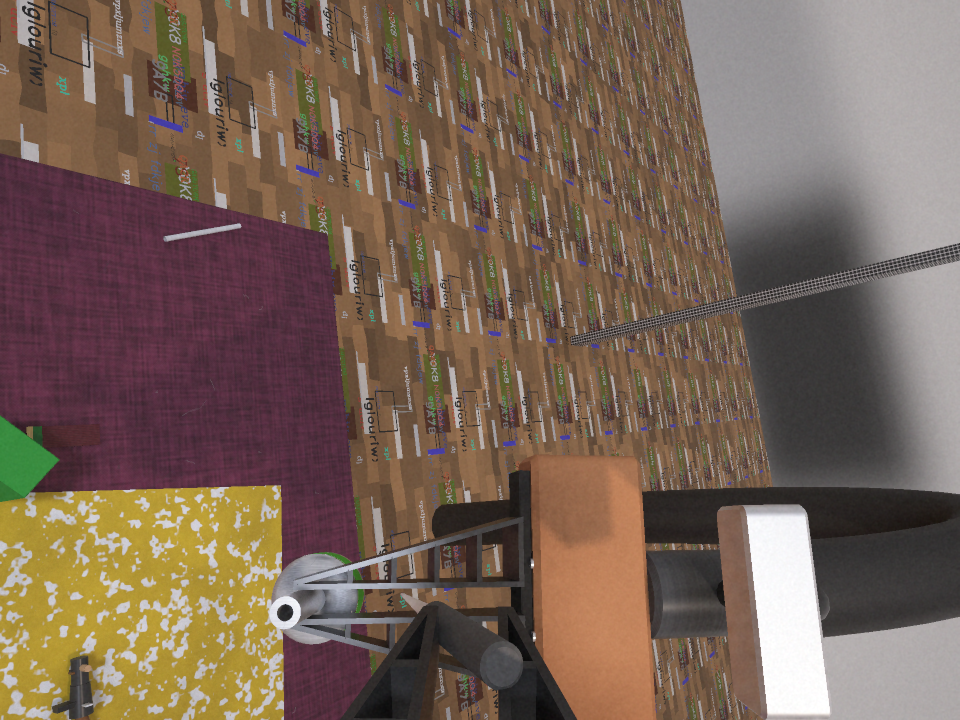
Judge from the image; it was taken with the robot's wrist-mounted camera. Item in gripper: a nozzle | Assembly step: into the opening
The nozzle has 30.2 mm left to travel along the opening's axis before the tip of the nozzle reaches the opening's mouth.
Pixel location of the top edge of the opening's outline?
(285, 604)
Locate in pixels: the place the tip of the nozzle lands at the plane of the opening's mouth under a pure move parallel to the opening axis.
(407, 587)
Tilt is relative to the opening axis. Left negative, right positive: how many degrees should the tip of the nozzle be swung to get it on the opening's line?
16°
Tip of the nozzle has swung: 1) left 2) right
1
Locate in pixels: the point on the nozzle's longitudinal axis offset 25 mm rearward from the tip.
(415, 604)
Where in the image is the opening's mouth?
(285, 612)
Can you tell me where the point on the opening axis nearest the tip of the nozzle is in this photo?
(265, 622)
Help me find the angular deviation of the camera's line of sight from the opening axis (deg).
15
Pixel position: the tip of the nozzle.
(402, 594)
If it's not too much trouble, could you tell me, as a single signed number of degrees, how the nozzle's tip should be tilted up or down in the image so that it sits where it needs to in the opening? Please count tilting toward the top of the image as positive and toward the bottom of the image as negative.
-2°
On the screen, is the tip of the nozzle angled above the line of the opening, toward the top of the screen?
Yes
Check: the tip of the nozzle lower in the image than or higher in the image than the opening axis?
higher
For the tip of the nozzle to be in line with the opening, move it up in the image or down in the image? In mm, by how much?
9.9 mm down
